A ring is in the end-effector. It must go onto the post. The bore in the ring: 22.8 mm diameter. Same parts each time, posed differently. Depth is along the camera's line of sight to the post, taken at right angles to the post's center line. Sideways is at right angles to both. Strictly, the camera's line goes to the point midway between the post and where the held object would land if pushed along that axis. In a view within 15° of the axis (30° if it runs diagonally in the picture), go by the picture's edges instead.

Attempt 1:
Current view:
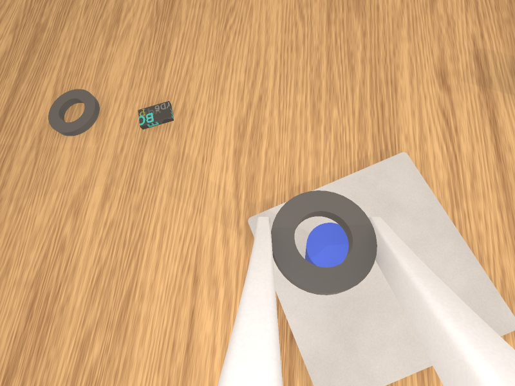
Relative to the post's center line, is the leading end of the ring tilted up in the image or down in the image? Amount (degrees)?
Down, 6°

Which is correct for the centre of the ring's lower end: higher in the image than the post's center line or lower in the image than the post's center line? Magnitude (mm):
Higher, 0.1 mm

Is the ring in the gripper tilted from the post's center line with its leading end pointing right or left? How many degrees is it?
Left, 8°
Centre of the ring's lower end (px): (320, 242)

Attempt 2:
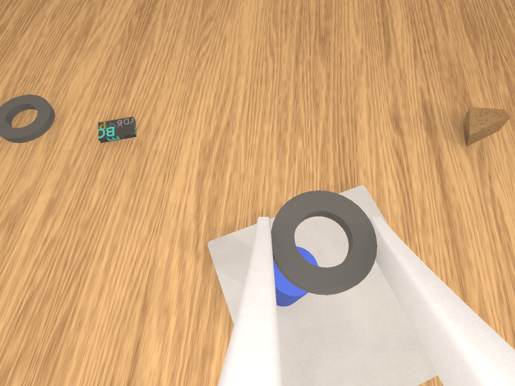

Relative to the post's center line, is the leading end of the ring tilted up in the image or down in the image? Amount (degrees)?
0°

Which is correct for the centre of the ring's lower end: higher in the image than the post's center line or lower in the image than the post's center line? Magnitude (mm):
Higher, 9.3 mm

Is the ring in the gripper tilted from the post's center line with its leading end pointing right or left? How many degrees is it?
Right, 1°
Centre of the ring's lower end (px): (320, 242)

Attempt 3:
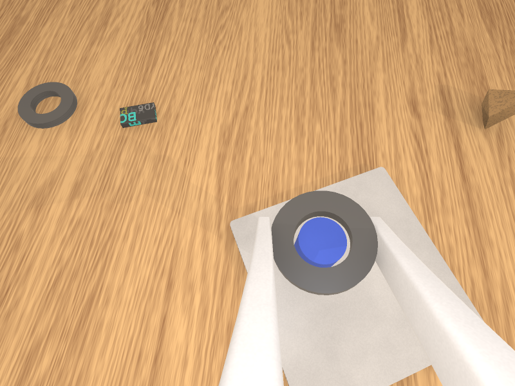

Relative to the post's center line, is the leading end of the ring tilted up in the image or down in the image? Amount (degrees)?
0°

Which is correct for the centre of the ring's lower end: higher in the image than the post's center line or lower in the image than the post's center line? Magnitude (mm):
Lower, 3.2 mm

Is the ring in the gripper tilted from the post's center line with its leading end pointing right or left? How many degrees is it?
Right, 7°
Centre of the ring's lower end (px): (321, 242)

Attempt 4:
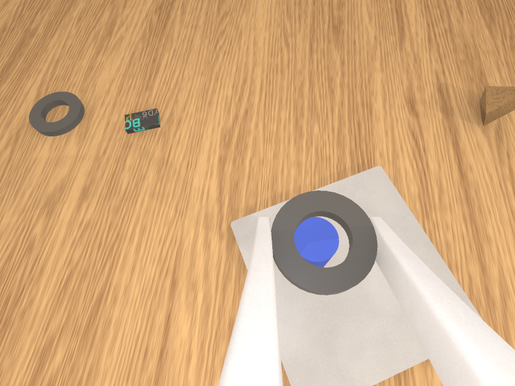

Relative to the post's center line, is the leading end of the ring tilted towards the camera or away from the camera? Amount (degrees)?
0°

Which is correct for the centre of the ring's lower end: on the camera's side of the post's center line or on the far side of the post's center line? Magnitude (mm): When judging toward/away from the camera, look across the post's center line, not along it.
Camera's side, 4.6 mm

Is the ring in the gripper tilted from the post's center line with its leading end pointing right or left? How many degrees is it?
0°
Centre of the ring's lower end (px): (320, 242)

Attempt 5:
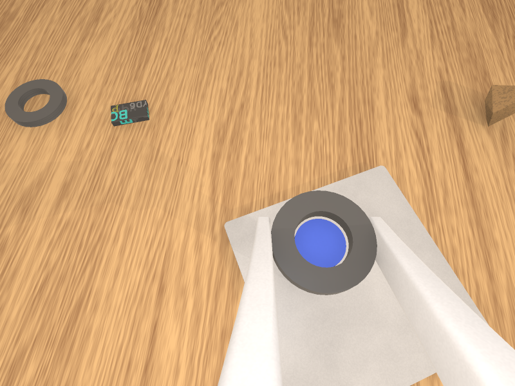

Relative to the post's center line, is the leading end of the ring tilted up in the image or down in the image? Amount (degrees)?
0°

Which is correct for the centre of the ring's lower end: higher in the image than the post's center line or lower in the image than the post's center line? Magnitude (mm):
0.0 mm

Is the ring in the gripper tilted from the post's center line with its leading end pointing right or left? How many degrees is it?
0°
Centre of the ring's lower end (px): (320, 242)

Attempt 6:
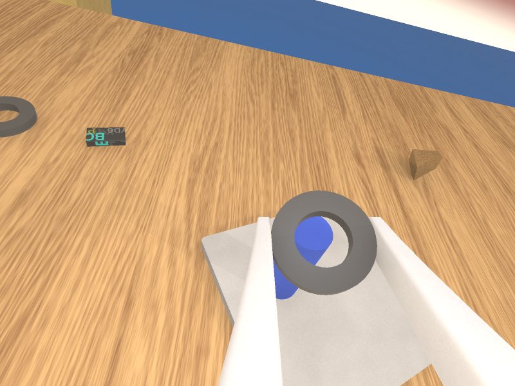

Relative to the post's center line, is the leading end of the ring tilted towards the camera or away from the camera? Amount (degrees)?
Away, 21°

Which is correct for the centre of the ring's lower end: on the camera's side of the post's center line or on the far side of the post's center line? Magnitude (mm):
Camera's side, 9.7 mm

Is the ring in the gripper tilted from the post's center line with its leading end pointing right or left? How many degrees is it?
Right, 1°
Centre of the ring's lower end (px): (320, 242)

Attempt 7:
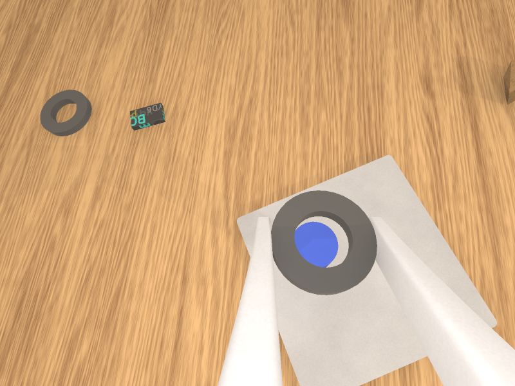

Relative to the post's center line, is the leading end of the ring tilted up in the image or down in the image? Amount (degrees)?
Down, 6°

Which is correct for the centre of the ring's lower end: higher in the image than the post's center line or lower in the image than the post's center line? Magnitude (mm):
Lower, 1.4 mm

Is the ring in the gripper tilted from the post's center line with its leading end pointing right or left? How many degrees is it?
Left, 7°
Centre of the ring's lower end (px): (320, 242)

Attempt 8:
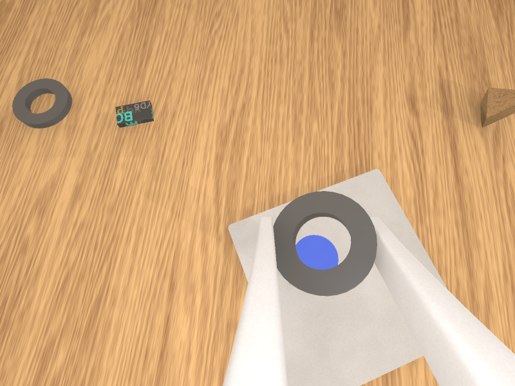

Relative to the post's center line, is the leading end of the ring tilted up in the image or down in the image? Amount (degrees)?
Down, 3°

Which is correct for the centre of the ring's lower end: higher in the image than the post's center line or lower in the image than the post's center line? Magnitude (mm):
Higher, 3.7 mm

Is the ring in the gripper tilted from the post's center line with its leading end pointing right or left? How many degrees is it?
Right, 19°
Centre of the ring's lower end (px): (322, 243)
